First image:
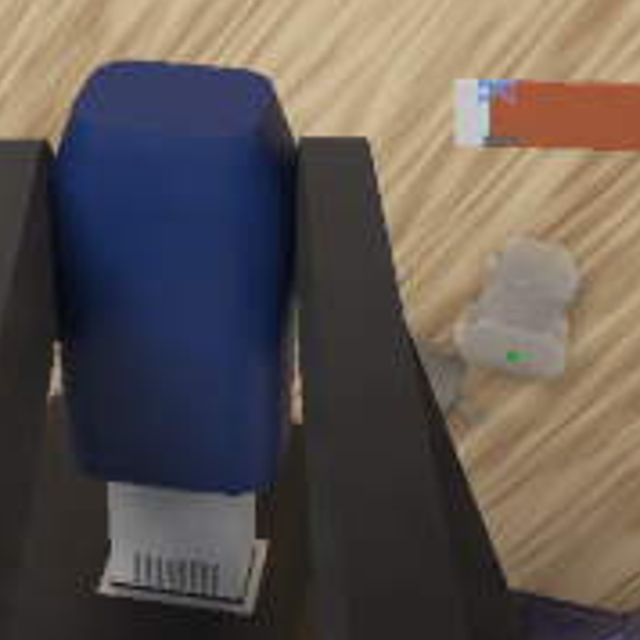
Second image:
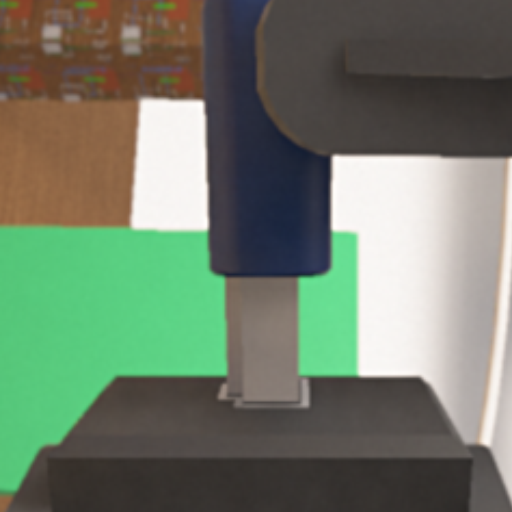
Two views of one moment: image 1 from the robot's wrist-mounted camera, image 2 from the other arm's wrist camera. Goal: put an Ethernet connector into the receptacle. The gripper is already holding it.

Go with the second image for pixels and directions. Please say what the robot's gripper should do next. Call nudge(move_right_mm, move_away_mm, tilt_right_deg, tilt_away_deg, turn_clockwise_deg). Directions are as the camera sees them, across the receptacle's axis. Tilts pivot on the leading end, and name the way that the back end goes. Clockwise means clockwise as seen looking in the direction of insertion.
nudge(0.1, 0.0, 0, 0, 0)
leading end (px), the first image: [184, 564]
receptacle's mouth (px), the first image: [184, 566]
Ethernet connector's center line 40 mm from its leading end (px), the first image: [175, 185]
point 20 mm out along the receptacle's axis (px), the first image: [180, 391]
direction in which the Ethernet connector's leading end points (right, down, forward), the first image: [0.00, 0.88, 0.48]
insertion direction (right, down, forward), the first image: [0.00, 0.88, 0.48]
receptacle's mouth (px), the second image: [273, 392]
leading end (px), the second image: [272, 390]
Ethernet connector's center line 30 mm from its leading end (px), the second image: [270, 134]
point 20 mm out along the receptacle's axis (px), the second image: [271, 226]
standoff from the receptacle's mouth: 0.2 mm
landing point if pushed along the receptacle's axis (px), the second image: [272, 392]
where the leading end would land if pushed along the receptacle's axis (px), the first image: [184, 566]
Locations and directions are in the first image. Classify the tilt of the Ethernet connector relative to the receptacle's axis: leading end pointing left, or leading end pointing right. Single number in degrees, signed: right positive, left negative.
0
